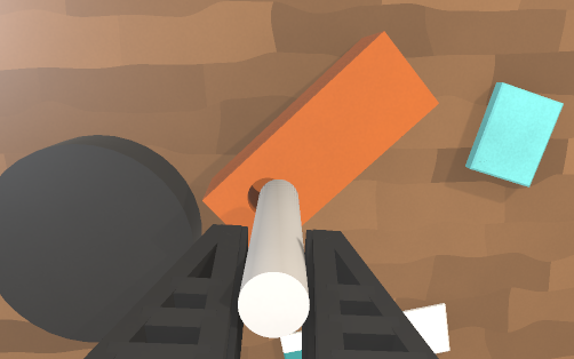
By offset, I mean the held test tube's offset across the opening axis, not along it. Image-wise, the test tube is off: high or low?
High
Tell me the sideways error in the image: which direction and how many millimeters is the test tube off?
Right, 2.8 mm
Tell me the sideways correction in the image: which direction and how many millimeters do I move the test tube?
Left, 2.8 mm
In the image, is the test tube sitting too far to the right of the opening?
Yes
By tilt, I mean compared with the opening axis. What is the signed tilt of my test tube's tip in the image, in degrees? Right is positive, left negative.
2°
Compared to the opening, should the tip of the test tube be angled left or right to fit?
Left.
